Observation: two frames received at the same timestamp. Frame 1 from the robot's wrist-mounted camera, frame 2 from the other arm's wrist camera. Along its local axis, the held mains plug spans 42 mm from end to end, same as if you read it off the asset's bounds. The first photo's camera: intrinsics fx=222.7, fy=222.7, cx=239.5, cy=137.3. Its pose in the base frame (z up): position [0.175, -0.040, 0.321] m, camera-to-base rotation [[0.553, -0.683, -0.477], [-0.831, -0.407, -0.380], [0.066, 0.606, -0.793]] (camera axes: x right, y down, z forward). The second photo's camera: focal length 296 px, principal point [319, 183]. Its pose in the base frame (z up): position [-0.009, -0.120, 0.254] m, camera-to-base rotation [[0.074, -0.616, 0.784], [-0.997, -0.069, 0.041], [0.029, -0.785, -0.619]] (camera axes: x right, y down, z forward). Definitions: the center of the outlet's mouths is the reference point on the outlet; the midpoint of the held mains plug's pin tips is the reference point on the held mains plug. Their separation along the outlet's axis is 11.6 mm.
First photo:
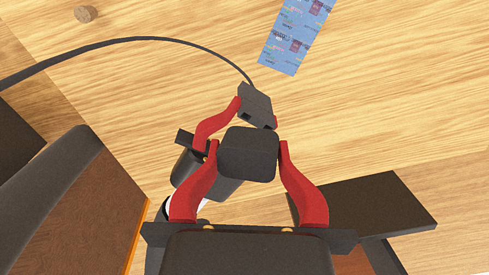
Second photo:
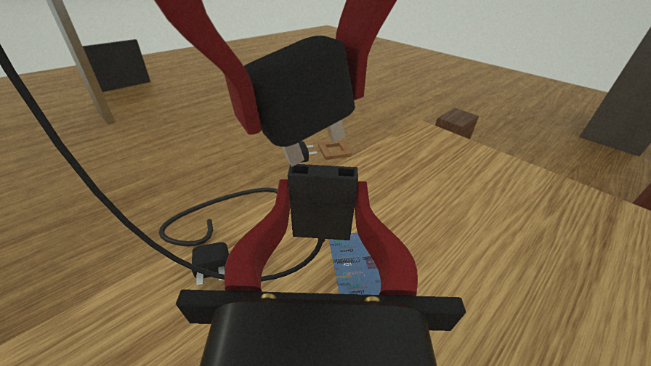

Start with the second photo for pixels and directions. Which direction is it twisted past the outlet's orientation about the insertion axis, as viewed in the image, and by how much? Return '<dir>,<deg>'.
counterclockwise,34.3

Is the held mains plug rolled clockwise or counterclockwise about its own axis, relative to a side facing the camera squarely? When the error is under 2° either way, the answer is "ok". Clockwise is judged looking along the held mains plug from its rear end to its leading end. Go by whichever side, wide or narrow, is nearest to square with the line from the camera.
counterclockwise
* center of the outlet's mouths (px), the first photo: [257, 122]
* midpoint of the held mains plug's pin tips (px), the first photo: [255, 130]
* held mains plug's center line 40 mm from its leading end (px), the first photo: [246, 163]
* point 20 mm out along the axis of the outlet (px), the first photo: [258, 139]
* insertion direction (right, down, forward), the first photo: [0.00, -0.66, 0.75]
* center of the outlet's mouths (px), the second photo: [323, 170]
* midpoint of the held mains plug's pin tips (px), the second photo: [317, 150]
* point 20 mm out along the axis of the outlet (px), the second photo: [324, 135]
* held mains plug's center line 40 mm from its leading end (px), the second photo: [291, 63]
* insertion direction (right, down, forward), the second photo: [-0.01, 0.72, 0.69]
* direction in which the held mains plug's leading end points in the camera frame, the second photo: [0.23, 0.71, 0.66]
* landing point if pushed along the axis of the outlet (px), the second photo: [317, 170]
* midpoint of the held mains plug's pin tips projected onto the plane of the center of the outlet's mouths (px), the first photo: [254, 121]
